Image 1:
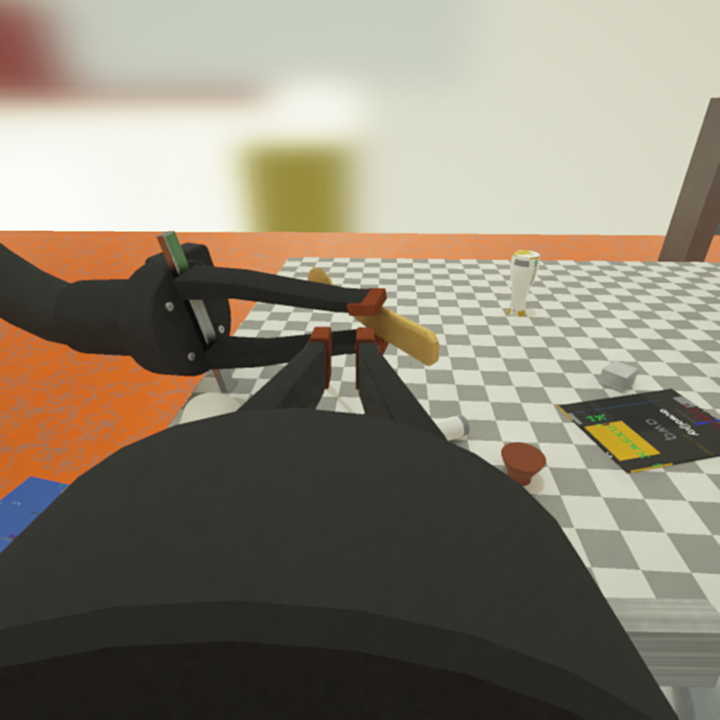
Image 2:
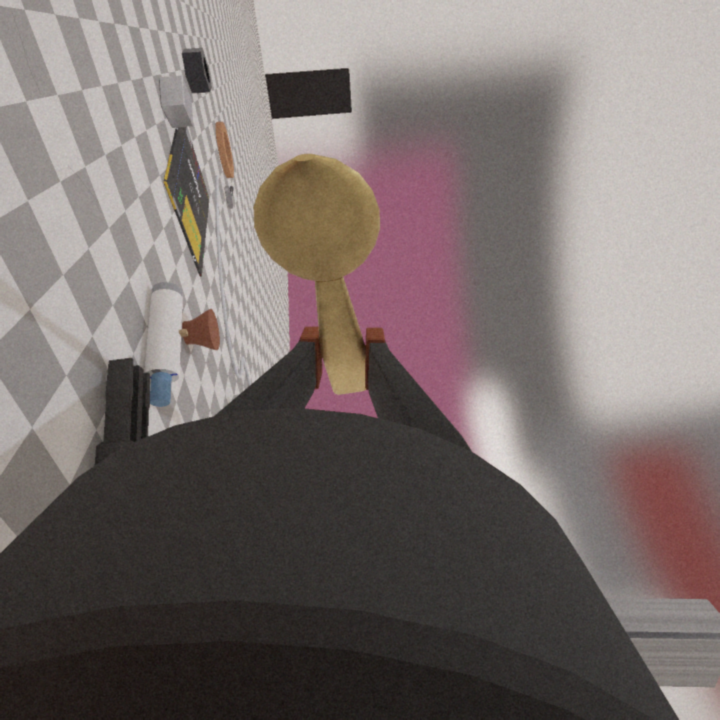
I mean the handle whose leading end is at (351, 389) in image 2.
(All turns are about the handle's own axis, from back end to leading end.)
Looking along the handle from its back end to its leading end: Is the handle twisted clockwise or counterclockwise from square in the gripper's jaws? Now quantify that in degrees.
8.8° counterclockwise
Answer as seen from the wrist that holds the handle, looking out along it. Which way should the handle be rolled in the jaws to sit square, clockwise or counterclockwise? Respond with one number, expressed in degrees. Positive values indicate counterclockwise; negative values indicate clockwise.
-8.8
